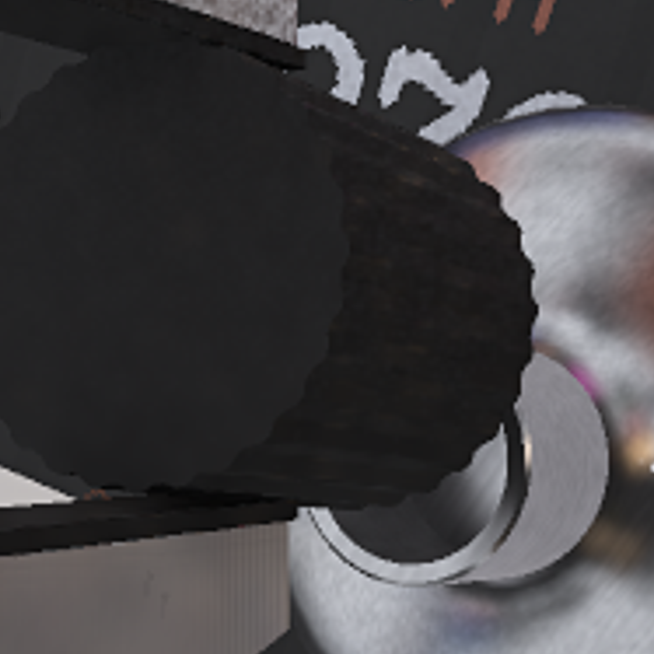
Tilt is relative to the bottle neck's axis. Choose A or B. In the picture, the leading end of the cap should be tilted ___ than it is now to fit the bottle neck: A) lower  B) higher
B
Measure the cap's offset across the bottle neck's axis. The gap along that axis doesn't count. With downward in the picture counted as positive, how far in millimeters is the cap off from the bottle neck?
-8 mm
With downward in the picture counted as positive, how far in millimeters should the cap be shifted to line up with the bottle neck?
+8 mm
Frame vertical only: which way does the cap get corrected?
Toward the bottom
